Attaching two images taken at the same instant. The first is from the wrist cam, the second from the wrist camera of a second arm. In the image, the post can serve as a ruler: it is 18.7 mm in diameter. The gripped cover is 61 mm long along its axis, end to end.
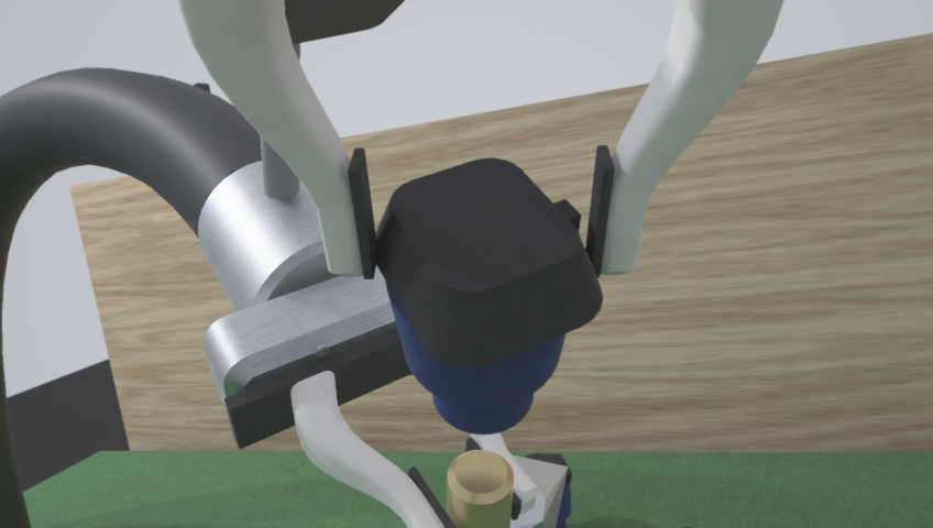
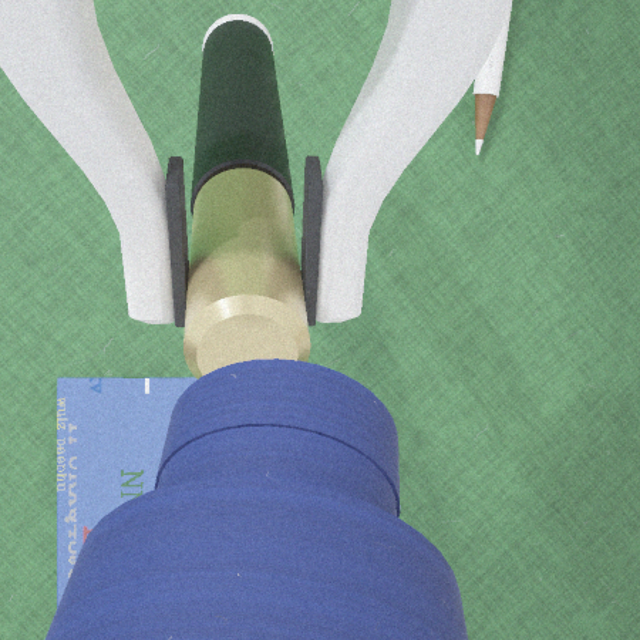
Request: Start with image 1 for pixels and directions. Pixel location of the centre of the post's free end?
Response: (480,471)

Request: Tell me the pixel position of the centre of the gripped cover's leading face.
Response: (482,390)

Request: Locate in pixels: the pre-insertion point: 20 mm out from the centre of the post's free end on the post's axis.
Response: (482,420)

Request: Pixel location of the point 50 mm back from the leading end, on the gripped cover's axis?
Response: (481,255)

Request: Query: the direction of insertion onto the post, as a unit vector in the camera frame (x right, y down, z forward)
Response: [-0.01, 0.83, 0.56]

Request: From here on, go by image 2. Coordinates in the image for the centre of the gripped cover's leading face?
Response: (283,439)

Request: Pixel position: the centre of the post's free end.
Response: (247,356)

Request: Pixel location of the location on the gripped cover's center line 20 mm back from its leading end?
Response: (266,590)

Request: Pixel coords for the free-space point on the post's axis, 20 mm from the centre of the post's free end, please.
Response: (250,450)

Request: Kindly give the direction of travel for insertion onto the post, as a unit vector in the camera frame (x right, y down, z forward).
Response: [-0.03, -0.53, 0.85]

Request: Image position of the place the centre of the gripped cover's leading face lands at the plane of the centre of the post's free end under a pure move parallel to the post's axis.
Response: (273,324)

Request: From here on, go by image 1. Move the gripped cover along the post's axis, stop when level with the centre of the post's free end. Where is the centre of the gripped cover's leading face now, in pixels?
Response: (480,452)

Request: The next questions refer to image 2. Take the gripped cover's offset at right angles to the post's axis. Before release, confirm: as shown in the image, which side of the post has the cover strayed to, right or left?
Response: Right

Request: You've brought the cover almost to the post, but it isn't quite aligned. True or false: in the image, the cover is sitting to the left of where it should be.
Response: False

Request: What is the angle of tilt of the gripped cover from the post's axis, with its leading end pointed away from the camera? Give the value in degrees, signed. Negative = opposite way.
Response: -8

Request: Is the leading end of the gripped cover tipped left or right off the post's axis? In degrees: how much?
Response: Right, 8°

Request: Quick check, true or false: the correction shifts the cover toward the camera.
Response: False

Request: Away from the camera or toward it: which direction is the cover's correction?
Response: Away from the camera.
